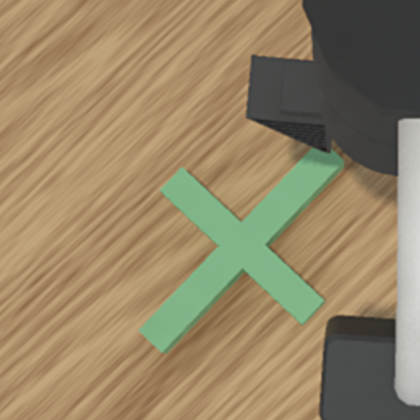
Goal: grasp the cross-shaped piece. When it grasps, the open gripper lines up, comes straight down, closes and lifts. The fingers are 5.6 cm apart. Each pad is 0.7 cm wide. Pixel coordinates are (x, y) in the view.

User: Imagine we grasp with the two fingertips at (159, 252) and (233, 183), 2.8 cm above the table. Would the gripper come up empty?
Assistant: Yes
